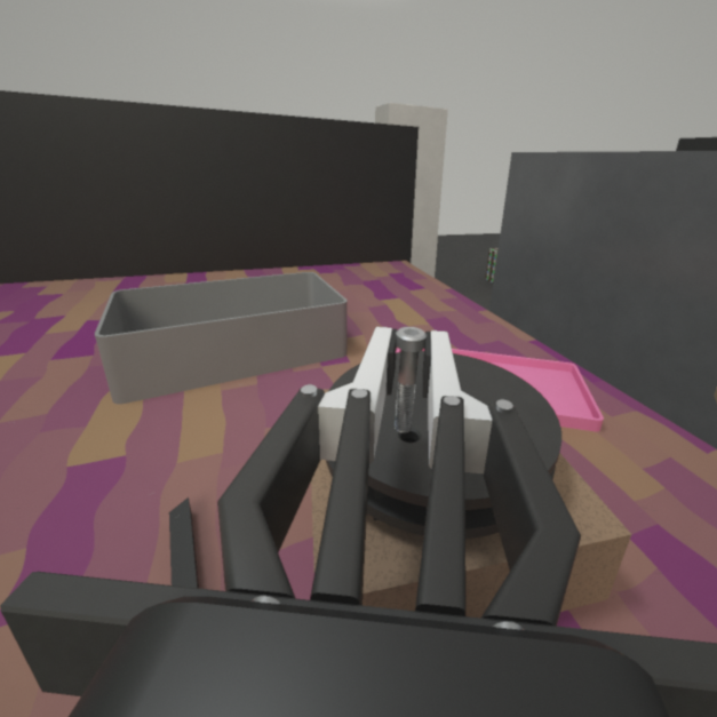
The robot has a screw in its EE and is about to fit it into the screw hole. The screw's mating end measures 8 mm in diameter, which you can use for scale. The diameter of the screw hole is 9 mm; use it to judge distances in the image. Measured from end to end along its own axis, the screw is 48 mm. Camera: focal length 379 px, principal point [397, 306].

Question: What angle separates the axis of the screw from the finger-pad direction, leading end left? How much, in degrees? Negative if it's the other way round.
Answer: 2

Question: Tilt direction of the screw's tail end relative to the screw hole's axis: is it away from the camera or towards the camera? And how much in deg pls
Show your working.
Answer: If it were straight, the screw would be seen about 52° from end-on
It's seen about 51° from end-on
Its tail end leans 52 - 51 = 1° towards the camera, so its leading end points away from the camera
Final answer: 1° towards

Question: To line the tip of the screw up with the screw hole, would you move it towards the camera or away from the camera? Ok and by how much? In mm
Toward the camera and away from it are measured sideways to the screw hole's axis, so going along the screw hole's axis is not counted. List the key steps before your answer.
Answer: Leading end at [402, 427], screw hole at [409, 434]
Gap along the axis ≈ 9.4 mm
Pushed straight in, it lands at [401, 444]
Its miss has a component of 9.9 px towards the camera
Scale that way ≈ 1.43 px/mm
Offset = 9.9 / 1.43 = 6.9 mm
Final answer: 6.9 mm away

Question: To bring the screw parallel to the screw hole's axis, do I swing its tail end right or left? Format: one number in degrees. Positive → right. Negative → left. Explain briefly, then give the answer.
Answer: Leading end at [402, 427]
30 mm back along its center line: [407, 370]
If it were straight, that would be at [406, 370]
The difference has a component of 1.9 px right
At about 2.33 px/mm, that's 1.9 / 2.33 = 0.8 mm
Its tail end leans asin(0.8 / 30) = 2° that way, so its leading end points left
Final answer: -2

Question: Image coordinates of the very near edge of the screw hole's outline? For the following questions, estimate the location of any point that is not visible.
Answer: [409, 441]

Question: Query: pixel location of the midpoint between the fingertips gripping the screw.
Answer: [410, 349]

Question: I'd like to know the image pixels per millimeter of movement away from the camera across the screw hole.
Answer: 1.4

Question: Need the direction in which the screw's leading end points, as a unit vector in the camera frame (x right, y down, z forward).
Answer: [-0.07, 0.93, 0.36]

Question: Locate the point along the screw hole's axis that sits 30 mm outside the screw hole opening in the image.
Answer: [413, 381]

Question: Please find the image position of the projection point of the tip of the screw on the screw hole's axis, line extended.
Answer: [410, 418]
